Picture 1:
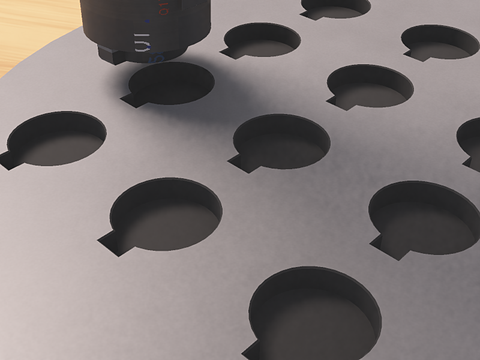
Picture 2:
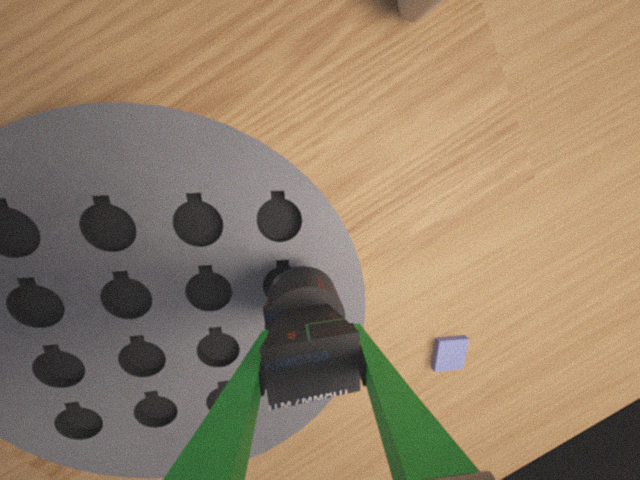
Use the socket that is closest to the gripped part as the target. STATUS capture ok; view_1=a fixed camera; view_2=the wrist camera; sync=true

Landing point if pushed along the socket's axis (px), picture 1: (150, 70)
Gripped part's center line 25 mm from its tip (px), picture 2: (304, 312)
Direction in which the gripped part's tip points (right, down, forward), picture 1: [-0.02, 0.82, 0.58]
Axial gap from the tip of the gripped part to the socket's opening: 9.4 mm
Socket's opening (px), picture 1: (171, 82)

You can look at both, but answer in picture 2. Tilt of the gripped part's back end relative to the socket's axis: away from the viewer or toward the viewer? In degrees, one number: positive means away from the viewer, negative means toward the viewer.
2.6

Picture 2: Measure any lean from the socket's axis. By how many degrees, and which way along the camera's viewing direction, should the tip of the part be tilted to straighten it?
2.6° away from the camera
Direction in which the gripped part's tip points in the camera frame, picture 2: [-0.18, -0.29, 0.94]
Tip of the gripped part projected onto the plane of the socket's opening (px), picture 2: (300, 284)

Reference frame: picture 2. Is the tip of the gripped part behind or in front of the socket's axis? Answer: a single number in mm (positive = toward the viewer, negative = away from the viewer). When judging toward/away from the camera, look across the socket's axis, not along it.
-0.1
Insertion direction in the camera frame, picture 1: [-0.01, 0.79, 0.62]

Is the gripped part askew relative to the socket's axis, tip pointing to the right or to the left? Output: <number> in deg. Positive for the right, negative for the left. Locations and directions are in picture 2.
-1.5
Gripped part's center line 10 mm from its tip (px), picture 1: (147, 18)

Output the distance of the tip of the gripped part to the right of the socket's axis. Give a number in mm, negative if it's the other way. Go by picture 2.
11.6

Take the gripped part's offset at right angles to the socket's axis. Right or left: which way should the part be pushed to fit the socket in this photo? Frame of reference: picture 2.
It should be pushed to the left.
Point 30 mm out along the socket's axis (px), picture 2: (283, 307)
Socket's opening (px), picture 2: (284, 285)

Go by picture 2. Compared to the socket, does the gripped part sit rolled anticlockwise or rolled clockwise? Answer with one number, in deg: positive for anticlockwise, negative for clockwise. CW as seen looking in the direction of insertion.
2.1

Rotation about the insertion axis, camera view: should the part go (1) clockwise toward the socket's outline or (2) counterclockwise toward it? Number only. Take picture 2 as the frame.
1
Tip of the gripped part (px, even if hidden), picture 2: (301, 290)
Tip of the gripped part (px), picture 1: (148, 46)
